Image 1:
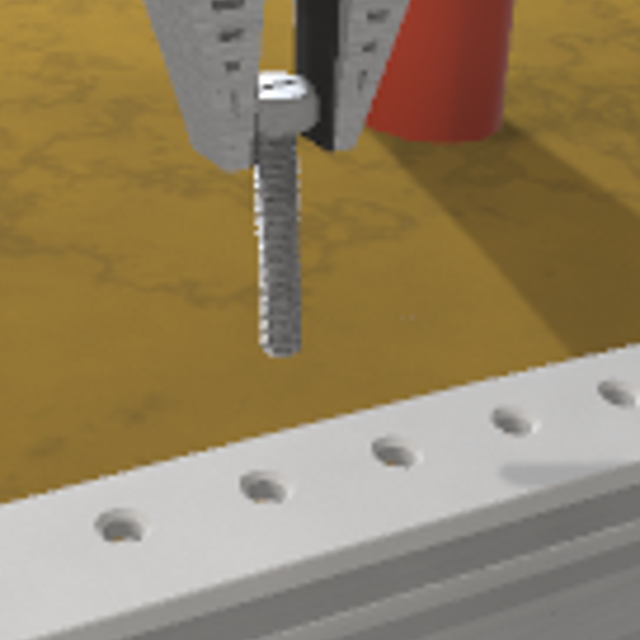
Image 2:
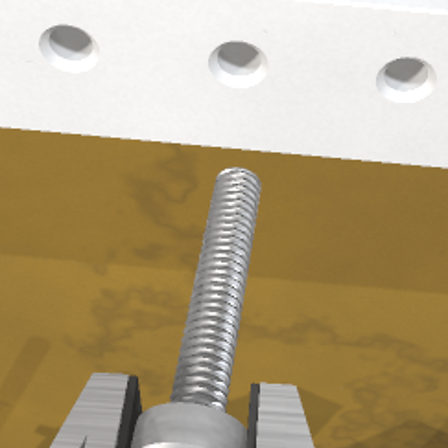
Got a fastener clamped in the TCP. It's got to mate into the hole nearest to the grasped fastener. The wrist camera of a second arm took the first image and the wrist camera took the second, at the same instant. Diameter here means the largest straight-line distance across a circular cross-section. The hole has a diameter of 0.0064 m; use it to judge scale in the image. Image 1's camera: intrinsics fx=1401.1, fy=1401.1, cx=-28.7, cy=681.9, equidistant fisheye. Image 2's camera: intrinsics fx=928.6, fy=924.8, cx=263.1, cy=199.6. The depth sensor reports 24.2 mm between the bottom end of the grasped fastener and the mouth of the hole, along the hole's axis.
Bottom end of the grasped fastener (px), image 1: (281, 347)
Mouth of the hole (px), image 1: (266, 486)
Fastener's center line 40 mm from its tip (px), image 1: (273, 91)
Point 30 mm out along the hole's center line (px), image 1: (278, 320)
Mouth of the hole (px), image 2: (238, 65)
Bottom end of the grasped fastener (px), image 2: (238, 182)
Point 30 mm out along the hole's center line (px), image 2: (220, 223)
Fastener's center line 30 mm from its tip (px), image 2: (201, 383)
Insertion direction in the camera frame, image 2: [0.05, -0.75, 0.66]
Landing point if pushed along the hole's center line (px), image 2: (250, 58)
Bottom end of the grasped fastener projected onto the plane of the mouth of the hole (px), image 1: (272, 479)
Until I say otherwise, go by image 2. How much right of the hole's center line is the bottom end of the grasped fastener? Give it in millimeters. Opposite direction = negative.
+2
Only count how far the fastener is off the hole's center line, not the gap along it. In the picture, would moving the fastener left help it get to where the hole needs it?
Yes
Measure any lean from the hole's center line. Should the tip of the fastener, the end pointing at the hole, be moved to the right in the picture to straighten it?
No
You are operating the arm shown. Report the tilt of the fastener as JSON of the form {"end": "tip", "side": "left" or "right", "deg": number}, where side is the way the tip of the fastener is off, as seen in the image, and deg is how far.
{"end": "tip", "side": "right", "deg": 3}
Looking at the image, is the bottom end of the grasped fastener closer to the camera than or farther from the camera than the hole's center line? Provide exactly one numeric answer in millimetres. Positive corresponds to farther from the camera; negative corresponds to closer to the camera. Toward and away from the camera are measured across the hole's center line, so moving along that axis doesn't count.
-1
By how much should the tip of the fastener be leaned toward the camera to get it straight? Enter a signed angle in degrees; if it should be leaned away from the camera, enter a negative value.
3°
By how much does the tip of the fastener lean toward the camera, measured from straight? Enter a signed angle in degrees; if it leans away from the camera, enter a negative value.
-3°
